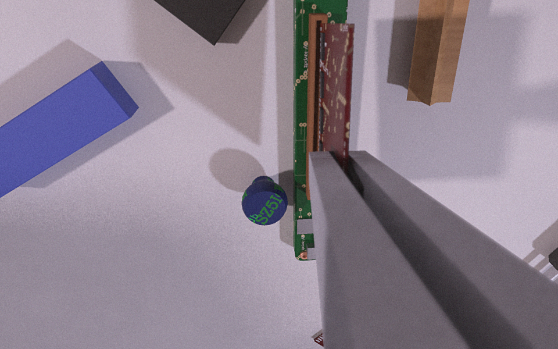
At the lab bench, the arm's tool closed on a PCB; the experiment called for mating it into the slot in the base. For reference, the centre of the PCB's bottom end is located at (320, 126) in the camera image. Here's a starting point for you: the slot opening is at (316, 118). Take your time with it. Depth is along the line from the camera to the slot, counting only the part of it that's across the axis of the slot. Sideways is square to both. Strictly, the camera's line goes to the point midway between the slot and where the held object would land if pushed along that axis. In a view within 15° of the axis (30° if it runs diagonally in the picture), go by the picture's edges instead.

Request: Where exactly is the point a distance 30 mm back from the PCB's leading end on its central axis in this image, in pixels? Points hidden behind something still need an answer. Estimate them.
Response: (330, 147)
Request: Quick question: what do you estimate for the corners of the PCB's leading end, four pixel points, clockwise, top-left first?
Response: (320, 28), (324, 28), (321, 208), (317, 208)
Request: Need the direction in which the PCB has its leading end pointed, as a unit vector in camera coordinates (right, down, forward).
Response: [-0.02, -0.37, 0.93]
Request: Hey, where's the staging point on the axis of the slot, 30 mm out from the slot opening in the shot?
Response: (329, 144)
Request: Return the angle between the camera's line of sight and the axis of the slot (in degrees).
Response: 22.1 degrees
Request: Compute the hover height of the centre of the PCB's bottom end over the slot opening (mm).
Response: 11.5 mm
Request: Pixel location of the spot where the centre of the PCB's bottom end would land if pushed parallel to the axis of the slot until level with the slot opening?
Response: (316, 117)
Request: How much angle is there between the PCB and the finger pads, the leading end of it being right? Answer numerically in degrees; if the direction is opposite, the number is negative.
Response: 0.0
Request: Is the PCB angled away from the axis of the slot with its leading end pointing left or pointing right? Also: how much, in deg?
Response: Right, 0.6 degrees
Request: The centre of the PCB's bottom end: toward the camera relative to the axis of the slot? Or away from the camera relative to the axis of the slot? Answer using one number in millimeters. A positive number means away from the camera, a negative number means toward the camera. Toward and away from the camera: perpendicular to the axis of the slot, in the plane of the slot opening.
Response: -0.3
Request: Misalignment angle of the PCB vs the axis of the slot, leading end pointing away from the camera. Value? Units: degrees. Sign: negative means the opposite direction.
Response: 7.4
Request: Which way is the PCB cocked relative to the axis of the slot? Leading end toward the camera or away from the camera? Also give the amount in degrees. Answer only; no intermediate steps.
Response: Away, 7.4 degrees
